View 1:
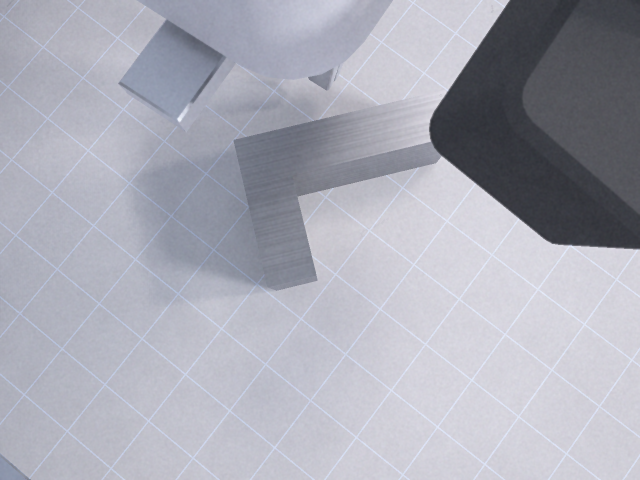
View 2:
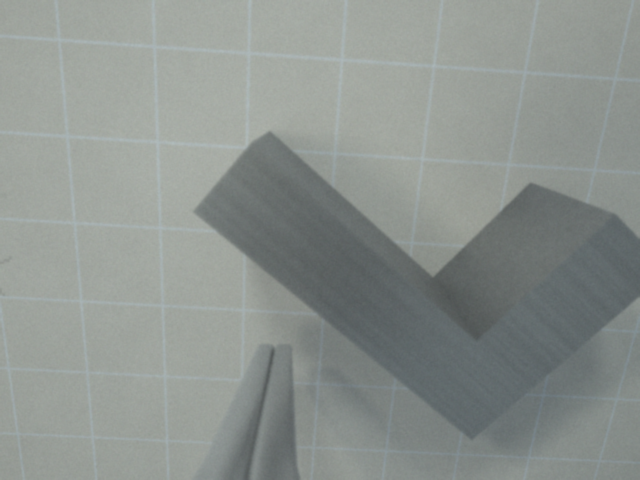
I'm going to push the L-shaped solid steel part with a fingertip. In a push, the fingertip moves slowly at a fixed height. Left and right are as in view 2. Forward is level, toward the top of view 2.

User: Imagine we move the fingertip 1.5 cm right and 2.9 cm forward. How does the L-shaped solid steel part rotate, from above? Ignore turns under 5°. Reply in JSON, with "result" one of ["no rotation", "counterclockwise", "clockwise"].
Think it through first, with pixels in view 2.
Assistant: The push goes from (275, 357) to (341, 237).
In view 2, it goes mostly up.
The center of mass is at (416, 274). Projected to the push's height, it's at (414, 269).
The push's line passes left of the center of mass.
Pushing up, left of the center of mass, turns it clockwise.
Answer: {"result": "clockwise"}

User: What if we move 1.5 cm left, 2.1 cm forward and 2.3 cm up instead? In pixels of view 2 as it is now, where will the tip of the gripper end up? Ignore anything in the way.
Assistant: (176, 321)
